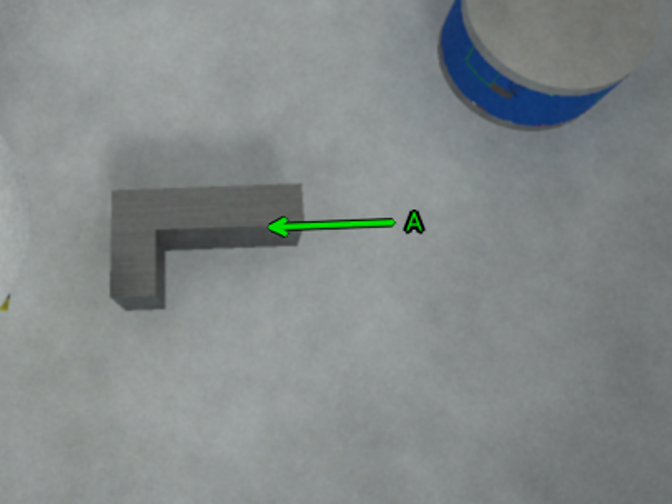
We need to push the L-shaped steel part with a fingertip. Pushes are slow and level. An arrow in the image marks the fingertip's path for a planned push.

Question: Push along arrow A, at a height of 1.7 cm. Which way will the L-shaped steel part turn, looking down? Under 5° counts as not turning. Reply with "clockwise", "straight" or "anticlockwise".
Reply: straight
